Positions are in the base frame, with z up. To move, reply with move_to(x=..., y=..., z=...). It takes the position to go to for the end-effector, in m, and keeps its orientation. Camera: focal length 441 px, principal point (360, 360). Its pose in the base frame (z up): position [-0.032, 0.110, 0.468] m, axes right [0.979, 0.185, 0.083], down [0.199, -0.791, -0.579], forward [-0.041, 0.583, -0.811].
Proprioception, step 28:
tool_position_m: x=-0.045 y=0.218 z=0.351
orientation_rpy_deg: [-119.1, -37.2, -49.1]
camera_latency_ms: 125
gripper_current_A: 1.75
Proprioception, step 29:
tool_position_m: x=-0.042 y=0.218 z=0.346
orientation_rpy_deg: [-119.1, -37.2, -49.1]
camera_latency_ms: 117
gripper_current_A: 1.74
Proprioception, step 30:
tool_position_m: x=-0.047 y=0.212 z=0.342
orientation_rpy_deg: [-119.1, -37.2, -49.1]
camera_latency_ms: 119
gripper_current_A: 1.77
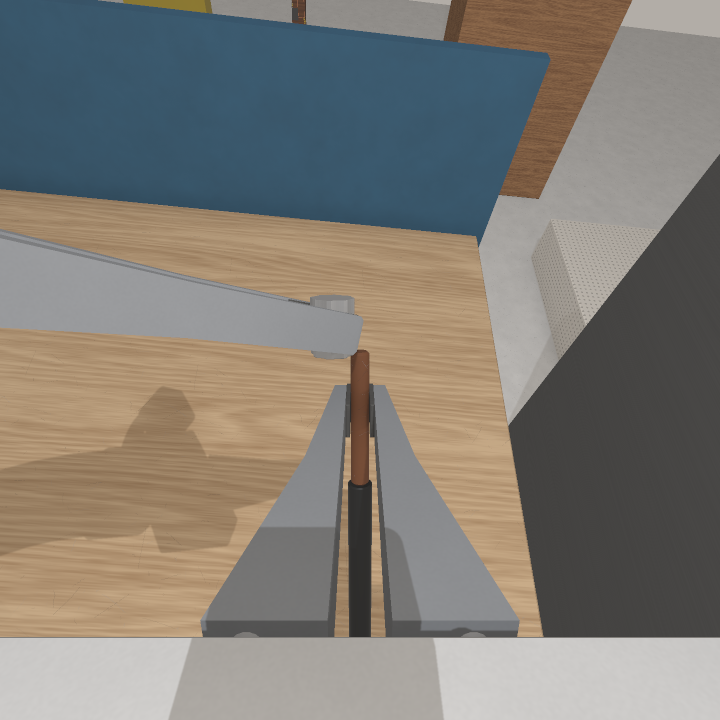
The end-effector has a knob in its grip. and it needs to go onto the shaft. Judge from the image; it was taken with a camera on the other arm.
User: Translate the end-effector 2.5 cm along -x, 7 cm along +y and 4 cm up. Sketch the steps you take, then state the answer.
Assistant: Now at x=-0.047 y=0.212 z=0.342
Move by x=-0.025 y=0.070 z=0.040
x: -0.047 - 0.025 = -0.072
y: 0.212 + 0.070 = 0.282
z: 0.342 + 0.040 = 0.382
So: move_to(x=-0.072, y=0.282, z=0.382)
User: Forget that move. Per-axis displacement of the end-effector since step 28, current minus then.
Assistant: x=-0.002 y=-0.006 z=-0.009
